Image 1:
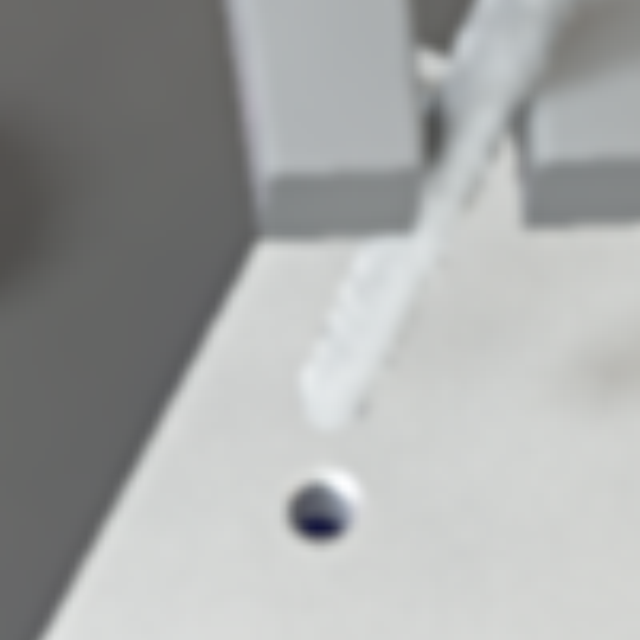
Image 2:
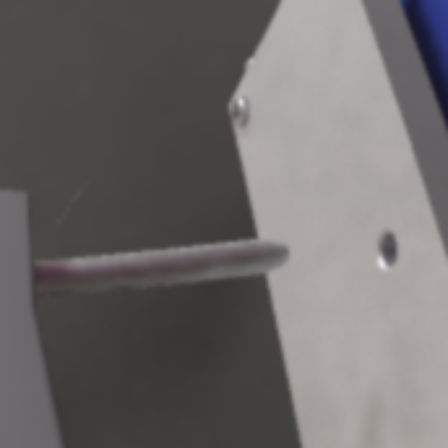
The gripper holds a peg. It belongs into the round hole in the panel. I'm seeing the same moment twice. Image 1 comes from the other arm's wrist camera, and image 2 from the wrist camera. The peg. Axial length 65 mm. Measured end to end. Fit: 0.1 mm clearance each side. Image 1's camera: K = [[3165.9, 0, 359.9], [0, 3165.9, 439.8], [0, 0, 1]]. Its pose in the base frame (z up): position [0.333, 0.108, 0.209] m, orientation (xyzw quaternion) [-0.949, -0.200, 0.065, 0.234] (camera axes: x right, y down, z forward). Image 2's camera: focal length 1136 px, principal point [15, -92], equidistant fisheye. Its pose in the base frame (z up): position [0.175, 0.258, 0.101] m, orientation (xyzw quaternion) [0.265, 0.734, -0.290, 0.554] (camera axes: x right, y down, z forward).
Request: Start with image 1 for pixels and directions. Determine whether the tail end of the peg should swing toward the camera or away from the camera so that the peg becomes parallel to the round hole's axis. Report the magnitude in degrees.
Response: 2° away
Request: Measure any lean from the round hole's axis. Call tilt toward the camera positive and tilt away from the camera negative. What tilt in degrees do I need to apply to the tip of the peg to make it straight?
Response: +2°
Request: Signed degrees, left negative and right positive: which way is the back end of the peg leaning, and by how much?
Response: +10°
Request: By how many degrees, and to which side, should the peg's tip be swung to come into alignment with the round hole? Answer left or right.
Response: 10 degrees, right
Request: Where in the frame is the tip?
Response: [326, 410]
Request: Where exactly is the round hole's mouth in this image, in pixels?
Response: [321, 508]
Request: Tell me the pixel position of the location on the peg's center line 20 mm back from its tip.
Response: [394, 272]
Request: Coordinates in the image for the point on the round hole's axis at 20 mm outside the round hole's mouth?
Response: [330, 371]
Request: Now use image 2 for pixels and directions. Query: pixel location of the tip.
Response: [286, 253]
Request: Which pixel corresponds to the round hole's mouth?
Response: [387, 250]
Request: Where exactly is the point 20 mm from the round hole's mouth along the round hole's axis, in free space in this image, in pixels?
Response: [246, 254]
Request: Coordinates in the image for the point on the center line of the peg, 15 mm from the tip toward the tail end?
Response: [170, 266]
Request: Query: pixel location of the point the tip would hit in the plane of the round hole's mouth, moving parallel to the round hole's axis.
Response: [387, 249]
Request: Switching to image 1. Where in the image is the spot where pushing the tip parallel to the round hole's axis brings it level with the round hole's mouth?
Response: [320, 508]
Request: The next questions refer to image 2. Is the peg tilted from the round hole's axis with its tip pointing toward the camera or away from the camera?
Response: Toward
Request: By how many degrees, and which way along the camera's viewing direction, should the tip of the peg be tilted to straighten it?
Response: 8° away from the camera
